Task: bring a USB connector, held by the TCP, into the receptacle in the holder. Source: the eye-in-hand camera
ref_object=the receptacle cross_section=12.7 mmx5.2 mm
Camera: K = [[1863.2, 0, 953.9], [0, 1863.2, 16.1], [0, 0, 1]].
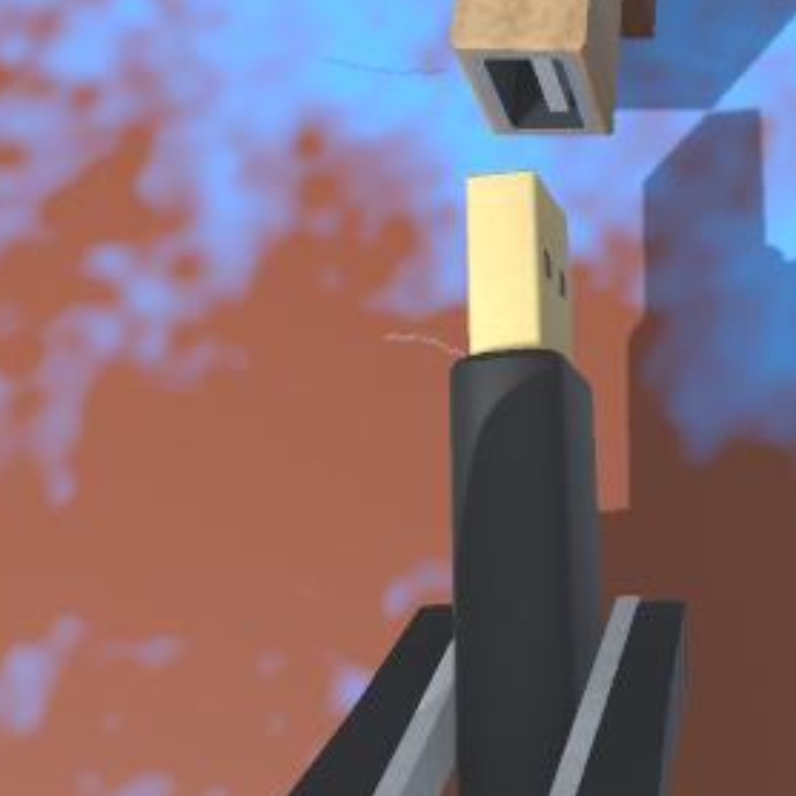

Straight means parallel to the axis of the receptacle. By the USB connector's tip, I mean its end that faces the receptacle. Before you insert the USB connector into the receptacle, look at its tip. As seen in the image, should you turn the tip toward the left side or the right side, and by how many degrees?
The right side, 6 degrees
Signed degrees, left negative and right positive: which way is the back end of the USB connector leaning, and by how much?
+6°
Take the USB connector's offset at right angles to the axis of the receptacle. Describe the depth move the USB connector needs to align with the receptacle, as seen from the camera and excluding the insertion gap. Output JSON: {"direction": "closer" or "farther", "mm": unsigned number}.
{"direction": "farther", "mm": 1}
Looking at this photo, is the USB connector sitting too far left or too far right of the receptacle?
It's sitting too far left.
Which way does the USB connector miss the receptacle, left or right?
left
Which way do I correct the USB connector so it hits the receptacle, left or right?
right
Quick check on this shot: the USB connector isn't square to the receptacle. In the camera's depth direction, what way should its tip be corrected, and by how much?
Away from the camera, 3°
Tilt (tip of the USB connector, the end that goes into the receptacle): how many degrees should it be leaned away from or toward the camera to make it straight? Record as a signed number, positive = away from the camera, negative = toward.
3°
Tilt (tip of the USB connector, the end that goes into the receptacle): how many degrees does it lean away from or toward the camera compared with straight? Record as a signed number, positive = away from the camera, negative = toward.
-3°
